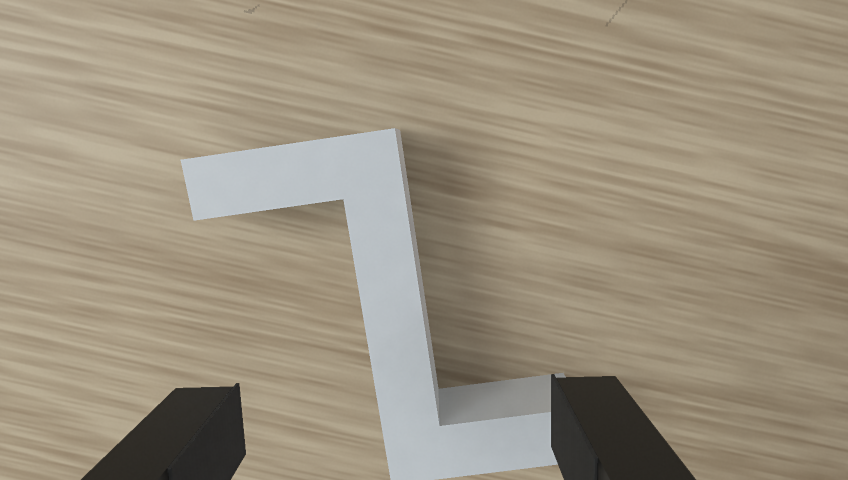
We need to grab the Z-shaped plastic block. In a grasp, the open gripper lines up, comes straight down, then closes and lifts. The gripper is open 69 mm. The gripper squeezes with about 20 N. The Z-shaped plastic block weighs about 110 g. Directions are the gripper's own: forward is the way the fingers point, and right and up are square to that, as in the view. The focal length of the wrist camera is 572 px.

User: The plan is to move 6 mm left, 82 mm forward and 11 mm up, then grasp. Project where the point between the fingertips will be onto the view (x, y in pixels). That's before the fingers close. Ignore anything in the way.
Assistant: [391, 280]

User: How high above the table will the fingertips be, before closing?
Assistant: 6 mm

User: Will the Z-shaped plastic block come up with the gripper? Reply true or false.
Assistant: true
